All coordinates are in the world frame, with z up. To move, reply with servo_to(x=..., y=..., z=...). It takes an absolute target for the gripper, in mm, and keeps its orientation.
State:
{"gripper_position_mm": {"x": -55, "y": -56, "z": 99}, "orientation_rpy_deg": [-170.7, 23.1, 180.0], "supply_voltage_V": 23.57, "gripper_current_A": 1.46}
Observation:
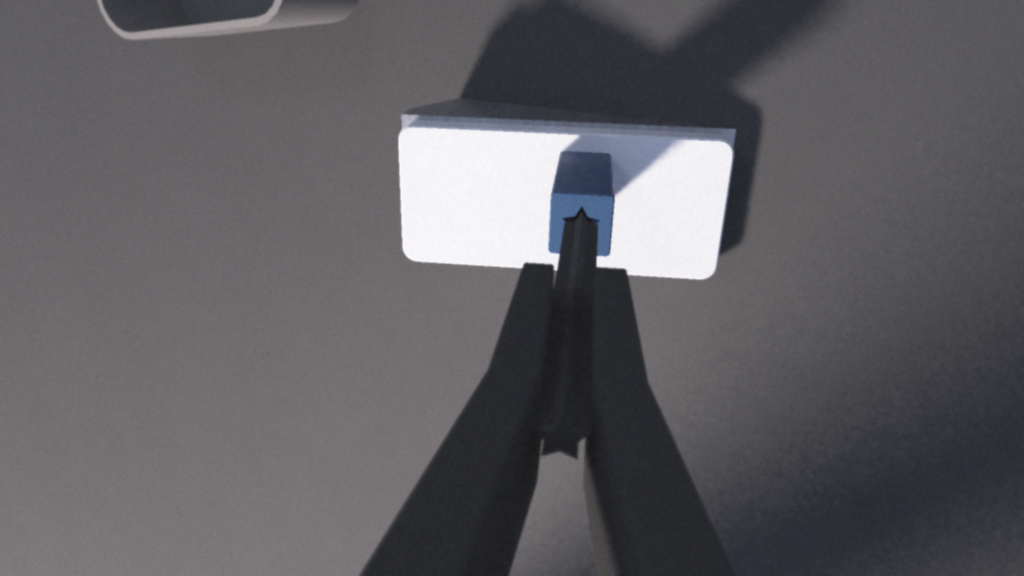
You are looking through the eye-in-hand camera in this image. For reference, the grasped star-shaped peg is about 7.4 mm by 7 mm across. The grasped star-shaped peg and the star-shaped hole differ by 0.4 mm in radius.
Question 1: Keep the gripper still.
servo_to(x=-55, y=-56, z=99)
